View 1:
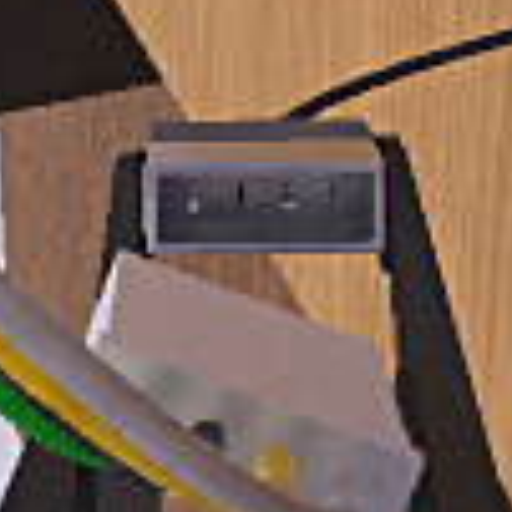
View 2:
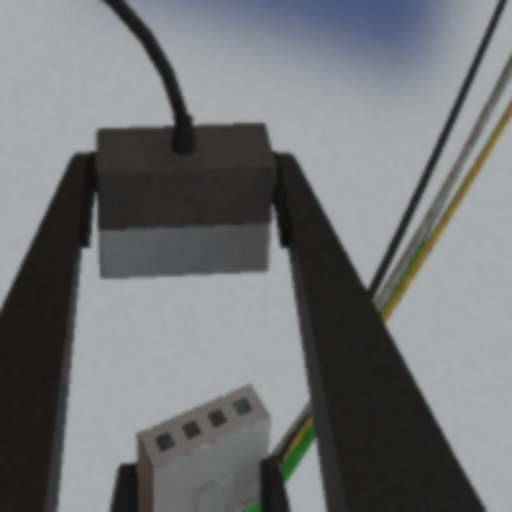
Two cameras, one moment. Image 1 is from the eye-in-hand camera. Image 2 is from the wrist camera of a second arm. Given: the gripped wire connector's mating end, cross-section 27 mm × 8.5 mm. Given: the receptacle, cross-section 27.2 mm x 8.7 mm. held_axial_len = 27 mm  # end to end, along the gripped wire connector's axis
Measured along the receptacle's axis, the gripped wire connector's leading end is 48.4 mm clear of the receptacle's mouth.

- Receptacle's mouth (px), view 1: (265,208)
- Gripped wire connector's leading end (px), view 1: (234,336)
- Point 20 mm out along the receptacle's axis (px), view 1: (272,257)
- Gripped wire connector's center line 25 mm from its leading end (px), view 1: (241,441)
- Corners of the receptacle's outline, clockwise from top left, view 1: (156,175), (374,173), (375,241), (157,244)
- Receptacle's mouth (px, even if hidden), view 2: (182,252)
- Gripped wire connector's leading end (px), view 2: (204,423)
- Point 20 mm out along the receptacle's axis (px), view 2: (181,330)
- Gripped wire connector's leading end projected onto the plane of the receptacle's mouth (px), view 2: (209,247)
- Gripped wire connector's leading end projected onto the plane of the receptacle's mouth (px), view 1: (225,202)
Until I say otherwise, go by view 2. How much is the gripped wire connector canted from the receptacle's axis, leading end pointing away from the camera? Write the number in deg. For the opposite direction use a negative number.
0
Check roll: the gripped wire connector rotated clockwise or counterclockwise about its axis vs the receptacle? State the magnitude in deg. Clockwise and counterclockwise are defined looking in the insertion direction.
Clockwise, 22 degrees
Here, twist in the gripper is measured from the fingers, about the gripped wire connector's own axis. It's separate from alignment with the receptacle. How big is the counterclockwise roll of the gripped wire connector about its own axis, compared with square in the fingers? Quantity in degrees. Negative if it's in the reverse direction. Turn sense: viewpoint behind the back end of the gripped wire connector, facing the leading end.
-22
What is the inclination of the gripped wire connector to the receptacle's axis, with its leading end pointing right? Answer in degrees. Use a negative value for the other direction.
0
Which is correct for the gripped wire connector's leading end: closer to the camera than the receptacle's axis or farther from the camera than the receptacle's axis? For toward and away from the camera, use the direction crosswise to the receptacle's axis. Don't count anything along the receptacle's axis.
Farther
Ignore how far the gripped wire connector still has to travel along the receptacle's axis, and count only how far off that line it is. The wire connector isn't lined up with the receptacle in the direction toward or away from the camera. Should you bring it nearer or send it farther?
Nearer
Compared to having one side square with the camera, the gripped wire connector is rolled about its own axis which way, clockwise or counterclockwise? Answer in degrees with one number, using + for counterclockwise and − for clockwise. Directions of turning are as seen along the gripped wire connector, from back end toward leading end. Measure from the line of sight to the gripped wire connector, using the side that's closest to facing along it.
-29
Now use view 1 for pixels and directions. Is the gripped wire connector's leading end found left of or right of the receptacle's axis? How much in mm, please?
Left, 5 mm
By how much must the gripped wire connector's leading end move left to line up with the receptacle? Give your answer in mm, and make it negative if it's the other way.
-5
